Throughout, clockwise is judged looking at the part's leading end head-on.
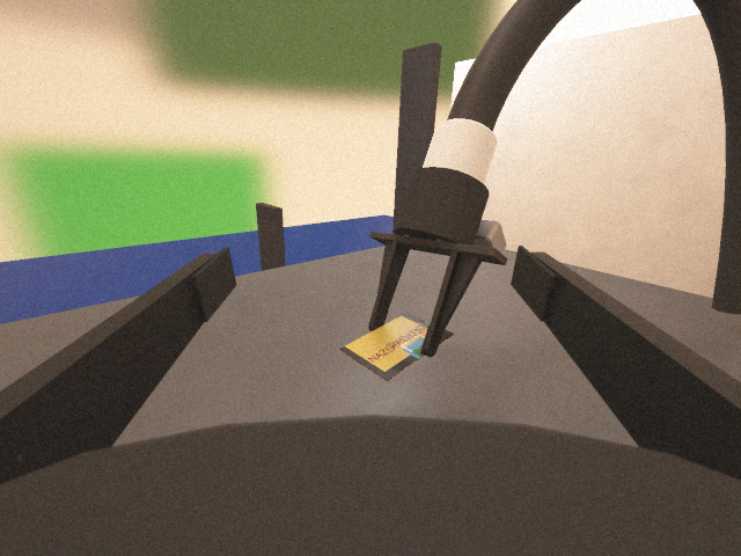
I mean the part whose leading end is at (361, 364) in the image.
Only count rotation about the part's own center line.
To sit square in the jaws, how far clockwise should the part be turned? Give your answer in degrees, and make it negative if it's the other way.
-5

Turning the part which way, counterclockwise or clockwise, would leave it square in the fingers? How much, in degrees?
counterclockwise, 5°
